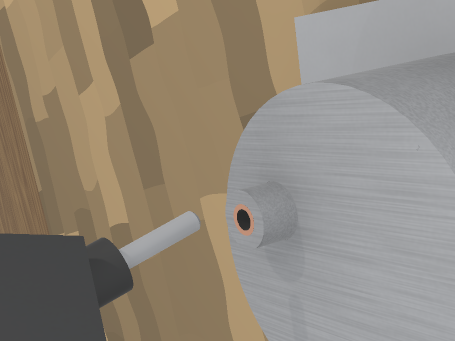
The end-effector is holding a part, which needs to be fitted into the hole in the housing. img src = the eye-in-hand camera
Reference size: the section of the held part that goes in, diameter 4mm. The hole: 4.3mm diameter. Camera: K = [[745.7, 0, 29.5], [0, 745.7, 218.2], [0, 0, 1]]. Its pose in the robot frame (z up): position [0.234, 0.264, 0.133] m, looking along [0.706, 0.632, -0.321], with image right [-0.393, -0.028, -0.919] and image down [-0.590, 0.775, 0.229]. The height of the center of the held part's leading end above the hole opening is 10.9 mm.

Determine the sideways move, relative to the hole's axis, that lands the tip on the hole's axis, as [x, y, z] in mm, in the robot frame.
[-0.8, 2.8, 0.0]
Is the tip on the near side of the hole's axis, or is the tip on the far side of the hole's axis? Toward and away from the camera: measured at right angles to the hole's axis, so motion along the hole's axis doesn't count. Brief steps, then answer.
Tip at (195, 219), hole at (243, 219)
Gap along the axis ≈ 10.9 mm
Pushed straight in, it lands at (244, 206)
Its miss has a component of 4.5 px to the near side
Scale that way ≈ 3.06 px/mm
Offset = 4.5 / 3.06 = 1.5 mm
Answer: near side
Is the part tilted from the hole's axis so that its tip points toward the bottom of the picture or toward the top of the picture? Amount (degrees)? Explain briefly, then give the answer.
Tip at (195, 219)
20 mm back along its center line: (106, 269)
If it were straight, that would be at (100, 244)
The difference has a component of 25.2 px toward the bottom of the picture
At about 5.63 px/mm, that's 25.2 / 5.63 = 4.5 mm
Its rear end leans asin(4.5 / 20) = 13° that way, so its tip points toward the top of the picture
Answer: up, 13°
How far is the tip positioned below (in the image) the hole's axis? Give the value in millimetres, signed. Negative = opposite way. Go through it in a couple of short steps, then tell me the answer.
Tip at (195, 219), hole at (243, 219)
Gap along the axis ≈ 10.9 mm
Pushed straight in, it lands at (244, 206)
Its miss has a component of 13.2 px toward the top of the picture
Scale that way ≈ 5.24 px/mm
Offset = 13.2 / 5.24 = 2.5 mm
Answer: -2.5
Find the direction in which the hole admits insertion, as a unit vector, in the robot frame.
[0.00, 0.00, -1.00]
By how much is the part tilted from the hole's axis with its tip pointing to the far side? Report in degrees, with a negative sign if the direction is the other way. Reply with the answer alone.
-4
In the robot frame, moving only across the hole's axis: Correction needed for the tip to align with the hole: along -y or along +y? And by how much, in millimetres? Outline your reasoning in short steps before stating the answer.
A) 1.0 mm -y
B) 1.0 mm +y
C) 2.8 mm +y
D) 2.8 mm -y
Move toward the bottom of the picture ≈ 2.5 mm, along [-0.72, 0.70, 0.00]
Move to the far side ≈ 1.5 mm, along [0.70, 0.72, 0.00]
y: 2.5 × 0.7 + 1.5 × 0.72 = 2.8 mm
Answer: C
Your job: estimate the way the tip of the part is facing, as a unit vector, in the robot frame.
[0.11, -0.21, -0.97]
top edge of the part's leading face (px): (192, 212)
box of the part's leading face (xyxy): [191, 212, 200, 225]
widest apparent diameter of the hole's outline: 22 px
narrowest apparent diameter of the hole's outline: 13 px
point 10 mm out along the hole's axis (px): (199, 232)
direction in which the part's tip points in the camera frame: [0.86, -0.45, 0.26]
